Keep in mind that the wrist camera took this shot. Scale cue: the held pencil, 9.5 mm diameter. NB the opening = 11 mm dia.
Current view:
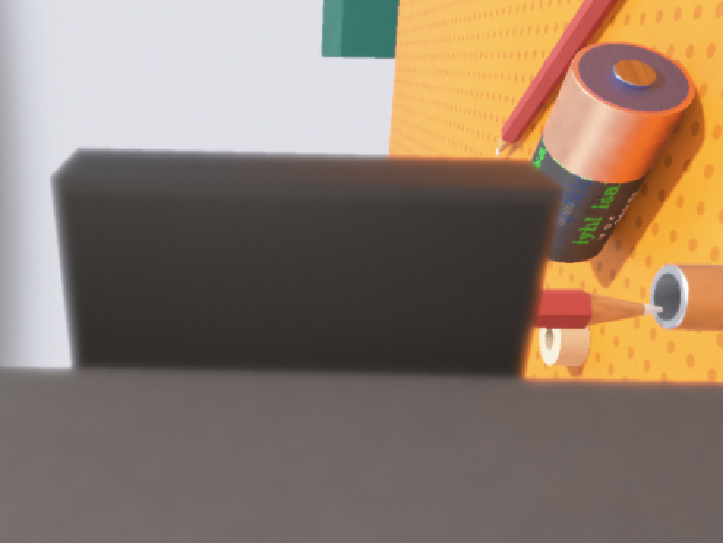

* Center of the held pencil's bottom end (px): (661, 309)
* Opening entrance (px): (666, 297)
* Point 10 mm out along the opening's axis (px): (623, 296)
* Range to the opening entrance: 18.9 cm
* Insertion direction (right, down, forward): [1.00, 0.01, 0.02]
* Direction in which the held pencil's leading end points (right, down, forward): [1.00, 0.01, 0.03]
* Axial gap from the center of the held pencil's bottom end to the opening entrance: 0 mm
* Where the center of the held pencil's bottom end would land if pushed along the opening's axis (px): (662, 309)
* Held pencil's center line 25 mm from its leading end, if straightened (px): (554, 308)
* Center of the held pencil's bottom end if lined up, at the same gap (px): (666, 297)

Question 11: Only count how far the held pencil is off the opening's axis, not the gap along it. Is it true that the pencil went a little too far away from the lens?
Yes
